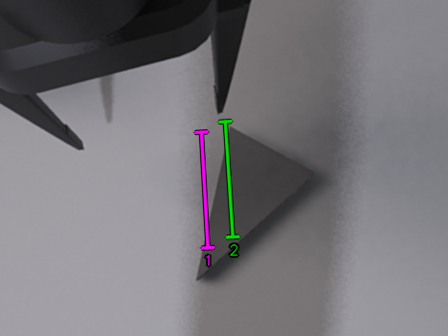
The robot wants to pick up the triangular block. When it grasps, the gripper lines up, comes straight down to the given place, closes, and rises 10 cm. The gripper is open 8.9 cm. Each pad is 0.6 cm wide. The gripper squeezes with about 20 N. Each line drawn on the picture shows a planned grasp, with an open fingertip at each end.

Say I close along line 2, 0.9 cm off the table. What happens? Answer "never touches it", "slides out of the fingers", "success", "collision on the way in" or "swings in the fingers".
collision on the way in
